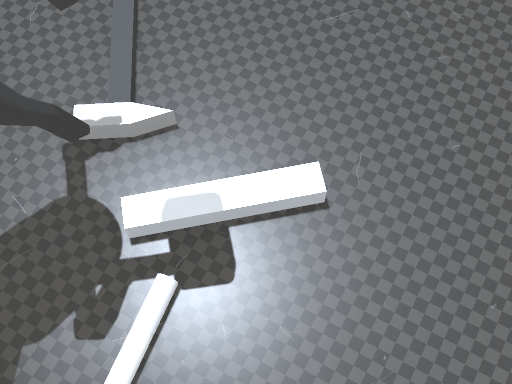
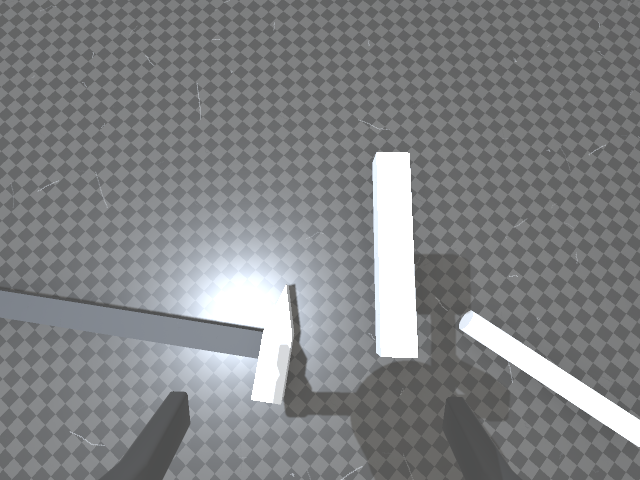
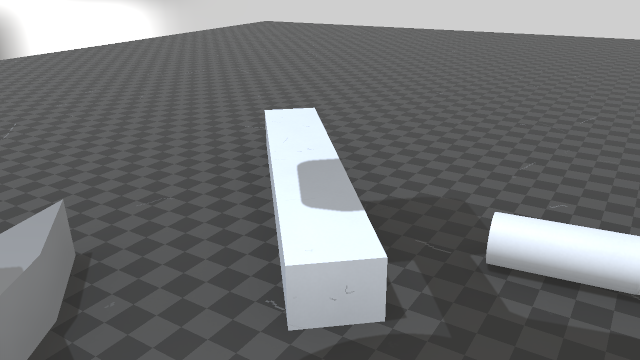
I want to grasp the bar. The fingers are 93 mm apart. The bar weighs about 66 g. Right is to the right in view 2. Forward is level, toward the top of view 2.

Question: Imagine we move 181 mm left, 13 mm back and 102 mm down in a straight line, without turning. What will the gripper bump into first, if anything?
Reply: Nothing
